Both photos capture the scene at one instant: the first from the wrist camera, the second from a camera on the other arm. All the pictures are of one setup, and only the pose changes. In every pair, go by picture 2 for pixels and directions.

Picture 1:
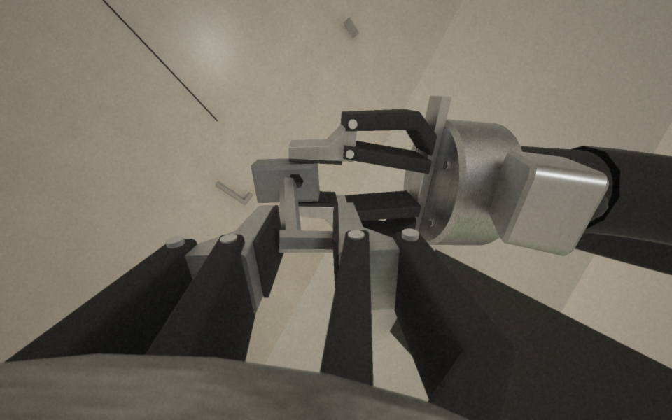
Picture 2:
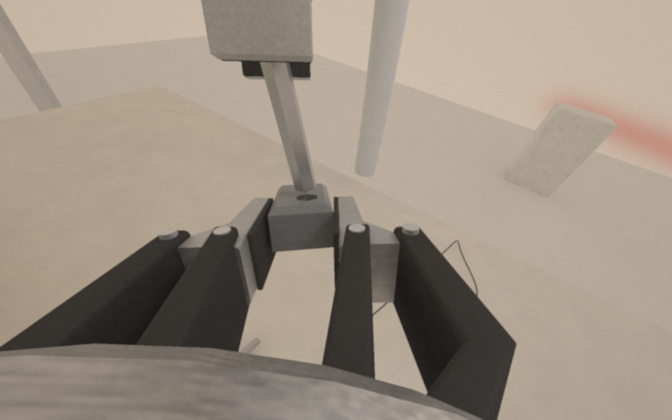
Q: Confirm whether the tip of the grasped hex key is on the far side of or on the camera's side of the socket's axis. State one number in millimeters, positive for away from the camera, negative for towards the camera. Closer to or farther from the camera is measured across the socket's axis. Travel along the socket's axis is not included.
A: 3.7

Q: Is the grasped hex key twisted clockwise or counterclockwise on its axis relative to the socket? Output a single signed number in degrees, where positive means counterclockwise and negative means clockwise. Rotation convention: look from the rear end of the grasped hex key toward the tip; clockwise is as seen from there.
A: -11.1

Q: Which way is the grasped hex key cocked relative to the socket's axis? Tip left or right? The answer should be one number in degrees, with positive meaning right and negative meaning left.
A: 9.0
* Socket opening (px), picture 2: (306, 197)

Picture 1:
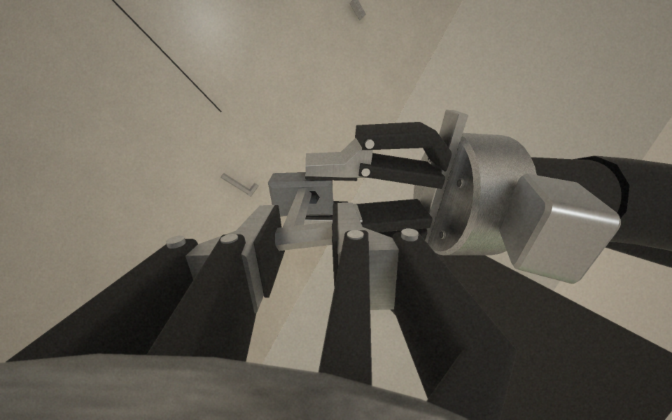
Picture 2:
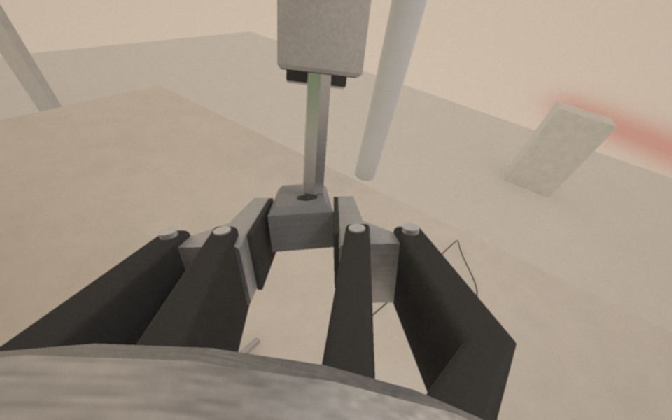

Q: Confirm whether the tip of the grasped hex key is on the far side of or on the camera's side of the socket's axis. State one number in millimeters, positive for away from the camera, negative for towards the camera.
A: 4.0

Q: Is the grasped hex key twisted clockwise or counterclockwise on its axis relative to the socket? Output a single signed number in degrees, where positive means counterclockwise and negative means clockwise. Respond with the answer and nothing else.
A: 5.5

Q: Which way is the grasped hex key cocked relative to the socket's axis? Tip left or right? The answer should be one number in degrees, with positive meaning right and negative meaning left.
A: -6.6

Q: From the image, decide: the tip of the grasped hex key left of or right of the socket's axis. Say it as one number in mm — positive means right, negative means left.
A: 2.3
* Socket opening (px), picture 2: (306, 197)
